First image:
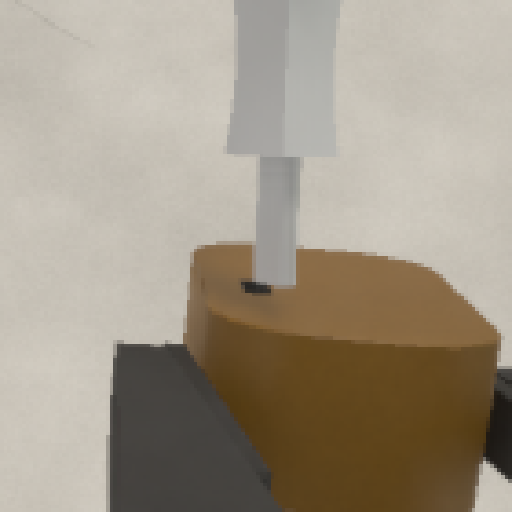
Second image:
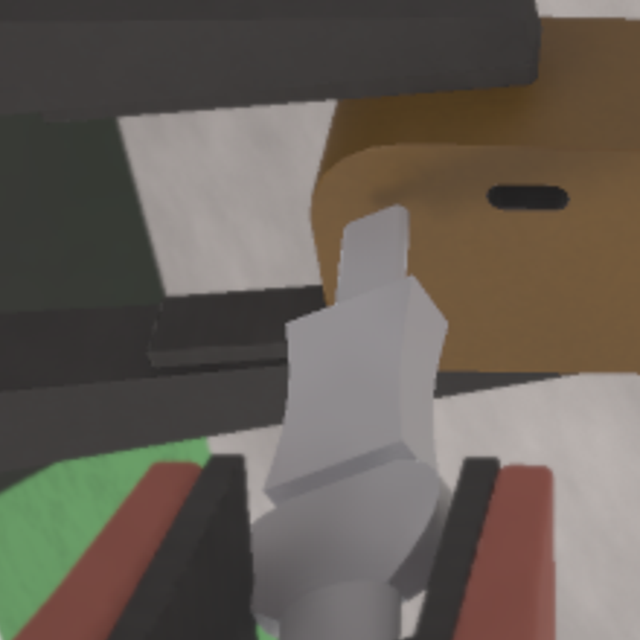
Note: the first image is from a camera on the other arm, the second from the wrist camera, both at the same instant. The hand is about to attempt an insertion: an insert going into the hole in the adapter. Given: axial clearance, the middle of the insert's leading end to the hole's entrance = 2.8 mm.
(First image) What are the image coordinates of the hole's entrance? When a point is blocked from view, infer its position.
(256, 286)
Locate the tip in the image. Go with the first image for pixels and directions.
(274, 283)
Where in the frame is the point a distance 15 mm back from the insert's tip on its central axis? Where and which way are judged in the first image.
(281, 110)
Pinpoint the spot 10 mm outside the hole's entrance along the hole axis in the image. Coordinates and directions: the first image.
(268, 182)
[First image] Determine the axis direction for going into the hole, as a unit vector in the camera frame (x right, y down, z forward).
[-0.07, 0.97, 0.24]
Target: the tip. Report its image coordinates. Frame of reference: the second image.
(376, 221)
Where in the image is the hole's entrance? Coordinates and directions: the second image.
(527, 198)
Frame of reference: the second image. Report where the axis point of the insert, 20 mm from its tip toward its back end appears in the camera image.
(359, 415)
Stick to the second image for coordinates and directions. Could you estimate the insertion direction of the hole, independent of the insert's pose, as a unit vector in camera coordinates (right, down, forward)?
[0.01, -0.66, 0.75]
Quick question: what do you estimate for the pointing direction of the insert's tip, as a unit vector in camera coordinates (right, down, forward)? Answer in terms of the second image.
[-0.10, -0.61, 0.79]
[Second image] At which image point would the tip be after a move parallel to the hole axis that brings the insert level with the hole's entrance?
(382, 196)
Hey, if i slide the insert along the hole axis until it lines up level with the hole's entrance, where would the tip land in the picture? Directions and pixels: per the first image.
(270, 314)
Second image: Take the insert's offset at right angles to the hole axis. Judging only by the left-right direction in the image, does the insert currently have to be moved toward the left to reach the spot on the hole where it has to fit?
No
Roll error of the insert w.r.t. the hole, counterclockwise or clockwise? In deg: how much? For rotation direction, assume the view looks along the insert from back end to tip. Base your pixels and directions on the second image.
23° counterclockwise
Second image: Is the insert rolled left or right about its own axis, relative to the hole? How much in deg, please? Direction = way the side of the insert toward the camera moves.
23° left
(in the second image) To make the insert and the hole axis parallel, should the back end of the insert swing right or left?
Left
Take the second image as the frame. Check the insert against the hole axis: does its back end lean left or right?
Right
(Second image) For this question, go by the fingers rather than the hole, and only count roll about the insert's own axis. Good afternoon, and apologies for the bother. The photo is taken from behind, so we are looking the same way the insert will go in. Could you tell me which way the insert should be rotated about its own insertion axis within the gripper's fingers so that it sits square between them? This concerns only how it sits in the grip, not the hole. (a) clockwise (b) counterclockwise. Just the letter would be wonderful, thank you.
a
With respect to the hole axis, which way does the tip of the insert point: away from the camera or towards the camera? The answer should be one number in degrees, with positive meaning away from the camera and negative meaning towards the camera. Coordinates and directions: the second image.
5
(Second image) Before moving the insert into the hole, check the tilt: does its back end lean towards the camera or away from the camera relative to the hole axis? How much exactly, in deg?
5° towards
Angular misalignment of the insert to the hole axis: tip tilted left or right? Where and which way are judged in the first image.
Right
